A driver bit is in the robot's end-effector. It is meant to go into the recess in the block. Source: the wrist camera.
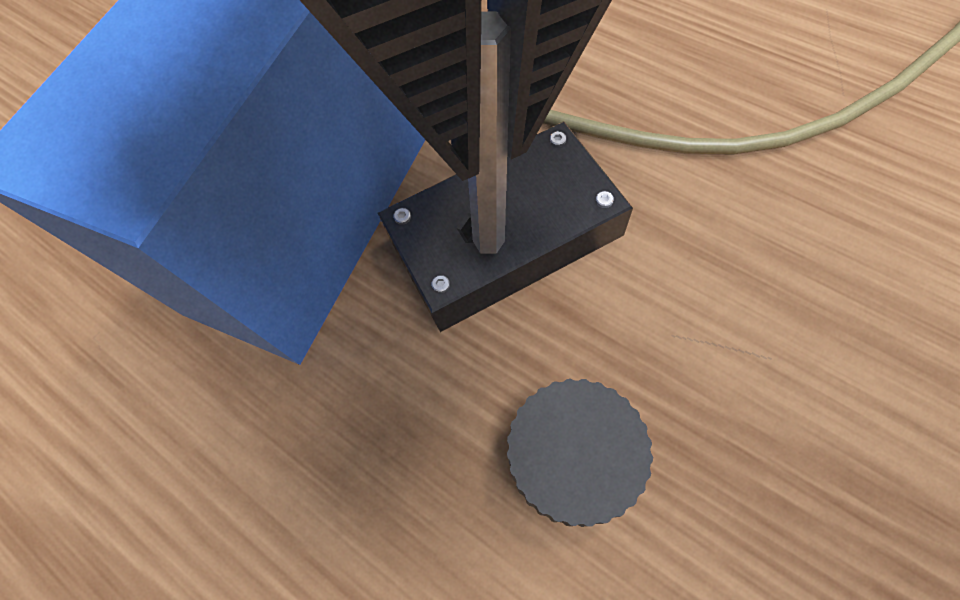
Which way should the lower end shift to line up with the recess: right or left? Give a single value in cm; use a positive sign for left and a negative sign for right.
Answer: 0.3
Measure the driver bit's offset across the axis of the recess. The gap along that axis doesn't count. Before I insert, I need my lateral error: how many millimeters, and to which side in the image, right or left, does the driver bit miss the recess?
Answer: 3 mm, right
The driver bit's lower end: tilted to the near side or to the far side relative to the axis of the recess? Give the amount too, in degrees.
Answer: 1° to the near side
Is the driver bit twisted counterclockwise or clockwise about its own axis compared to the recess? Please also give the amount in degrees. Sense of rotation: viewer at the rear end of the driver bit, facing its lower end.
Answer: 0°
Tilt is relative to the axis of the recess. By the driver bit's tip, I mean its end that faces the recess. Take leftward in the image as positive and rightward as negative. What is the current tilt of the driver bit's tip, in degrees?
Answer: 3°
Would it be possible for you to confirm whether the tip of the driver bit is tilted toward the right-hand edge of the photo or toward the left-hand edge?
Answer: It is tilted toward the left-hand edge.
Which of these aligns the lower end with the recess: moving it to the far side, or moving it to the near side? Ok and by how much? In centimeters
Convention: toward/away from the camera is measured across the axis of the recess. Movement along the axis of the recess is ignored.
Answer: 0.8 cm to the far side
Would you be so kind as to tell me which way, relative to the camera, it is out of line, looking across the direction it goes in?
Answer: Toward the camera
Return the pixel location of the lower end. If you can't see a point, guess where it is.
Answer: (488, 242)
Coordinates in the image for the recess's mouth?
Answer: (476, 227)
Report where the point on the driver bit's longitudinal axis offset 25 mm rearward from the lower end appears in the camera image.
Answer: (487, 179)
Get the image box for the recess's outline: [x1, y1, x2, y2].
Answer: [461, 215, 491, 240]
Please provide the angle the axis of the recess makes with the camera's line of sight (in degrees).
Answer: 32
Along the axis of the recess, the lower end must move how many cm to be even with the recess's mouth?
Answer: 0.6 cm
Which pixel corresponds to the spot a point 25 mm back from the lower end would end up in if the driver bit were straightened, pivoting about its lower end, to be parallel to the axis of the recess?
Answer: (480, 182)
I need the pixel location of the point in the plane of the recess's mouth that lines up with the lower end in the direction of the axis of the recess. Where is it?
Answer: (490, 253)
